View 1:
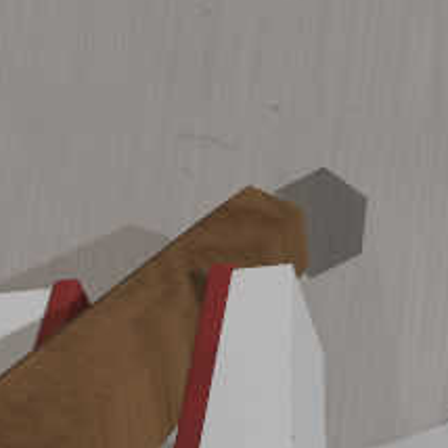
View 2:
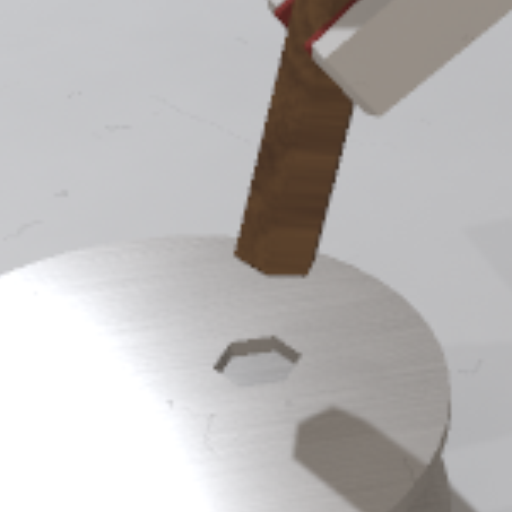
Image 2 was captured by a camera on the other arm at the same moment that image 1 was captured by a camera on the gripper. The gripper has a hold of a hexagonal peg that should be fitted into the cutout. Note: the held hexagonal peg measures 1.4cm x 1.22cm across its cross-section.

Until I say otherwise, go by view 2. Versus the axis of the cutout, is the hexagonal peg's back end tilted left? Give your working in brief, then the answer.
Tip at [274, 260]
30 mm back along its center line: [316, 90]
If it were straight, that would be at [263, 95]
The difference has a component of 54.2 px right
At about 6.53 px/mm, that's 54.2 / 6.53 = 8.3 mm
Its back end leans asin(8.3 / 30) = 16° that way, so its tip points left
So: No

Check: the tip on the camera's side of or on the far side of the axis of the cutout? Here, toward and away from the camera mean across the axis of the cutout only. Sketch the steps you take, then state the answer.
View 2: tip at [274, 260], cutout at [257, 361]
View 1: tip at [256, 240], cutout at [317, 222]
Let g be the gap along the axis, d the offset away from view 2's camera, and s the offset to the right in view 2
s ≈ 3.9 mm
In view 2 it looks 15.9 mm out along the axis: 0.8 g + 0.59 d - 0.01 s = 15.9
In view 1 it looks 6.3 mm out along the axis: 0.27 g - 0.96 d - 0.09 s = 6.3
Solving: g = 20.7 mm, d = -1.1 mm
So: Camera's side

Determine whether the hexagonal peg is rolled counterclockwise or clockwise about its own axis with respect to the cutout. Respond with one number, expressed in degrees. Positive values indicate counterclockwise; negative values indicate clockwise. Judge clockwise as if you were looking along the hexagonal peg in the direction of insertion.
+9

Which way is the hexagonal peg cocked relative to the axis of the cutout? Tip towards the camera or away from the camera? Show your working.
If it were straight, the hexagonal peg would be seen about 57° from end-on
It's seen about 65° from end-on
Its back end leans 65 - 57 = 8° away from the camera, so its tip points towards the camera
So: Towards

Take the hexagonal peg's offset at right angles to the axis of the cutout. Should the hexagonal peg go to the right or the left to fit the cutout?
It should go to the left.
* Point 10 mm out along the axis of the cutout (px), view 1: [296, 216]
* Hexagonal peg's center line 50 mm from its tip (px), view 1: [111, 380]
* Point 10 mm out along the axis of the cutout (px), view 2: [253, 312]
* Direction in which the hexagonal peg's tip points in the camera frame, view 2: [-0.26, 0.91, 0.33]
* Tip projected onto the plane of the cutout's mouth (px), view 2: [281, 362]
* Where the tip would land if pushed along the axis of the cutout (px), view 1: [303, 250]

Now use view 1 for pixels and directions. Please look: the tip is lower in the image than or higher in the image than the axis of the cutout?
Lower

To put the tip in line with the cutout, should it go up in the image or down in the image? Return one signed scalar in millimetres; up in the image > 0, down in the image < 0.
+4.0
